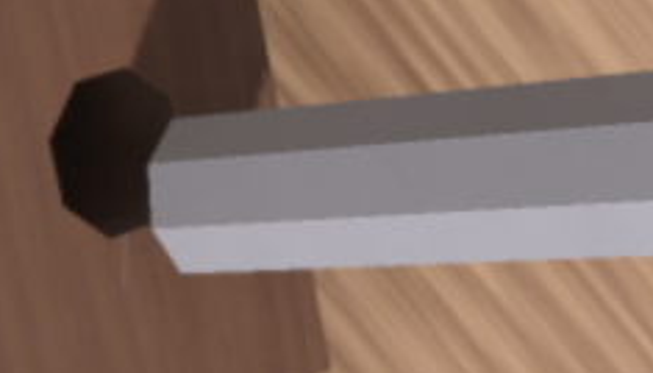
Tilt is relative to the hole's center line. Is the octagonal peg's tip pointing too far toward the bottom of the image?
Yes

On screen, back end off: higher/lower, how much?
Higher, 3.4°

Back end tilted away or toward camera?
away

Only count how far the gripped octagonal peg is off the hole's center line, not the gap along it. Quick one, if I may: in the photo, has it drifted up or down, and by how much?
Down, 5.0 mm

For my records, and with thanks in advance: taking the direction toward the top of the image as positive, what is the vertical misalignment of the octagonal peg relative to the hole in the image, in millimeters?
-5.0 mm

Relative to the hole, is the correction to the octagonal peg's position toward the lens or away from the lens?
Toward the lens

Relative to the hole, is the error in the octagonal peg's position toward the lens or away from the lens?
Away from the lens
